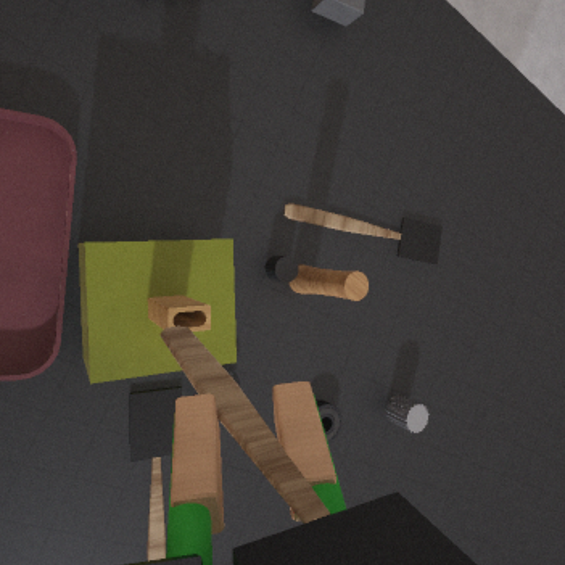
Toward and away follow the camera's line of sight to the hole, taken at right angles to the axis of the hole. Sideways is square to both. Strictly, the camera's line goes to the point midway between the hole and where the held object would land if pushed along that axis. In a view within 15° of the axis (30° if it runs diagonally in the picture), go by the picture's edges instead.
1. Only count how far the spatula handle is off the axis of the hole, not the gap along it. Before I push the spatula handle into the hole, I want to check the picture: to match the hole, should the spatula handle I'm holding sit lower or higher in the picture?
higher

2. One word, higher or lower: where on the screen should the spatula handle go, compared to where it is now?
higher

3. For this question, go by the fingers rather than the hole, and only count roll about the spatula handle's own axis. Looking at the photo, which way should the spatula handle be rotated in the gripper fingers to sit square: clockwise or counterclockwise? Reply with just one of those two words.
counterclockwise

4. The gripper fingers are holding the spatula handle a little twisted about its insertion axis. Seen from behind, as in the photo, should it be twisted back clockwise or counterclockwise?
Counterclockwise

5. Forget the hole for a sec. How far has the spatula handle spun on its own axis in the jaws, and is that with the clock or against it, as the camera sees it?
6 degrees with the clock

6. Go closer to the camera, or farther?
Farther.

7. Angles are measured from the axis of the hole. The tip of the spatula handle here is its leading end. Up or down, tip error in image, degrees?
Up 7°

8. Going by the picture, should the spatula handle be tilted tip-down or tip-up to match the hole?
tip-down

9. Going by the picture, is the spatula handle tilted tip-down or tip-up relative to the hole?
tip-up
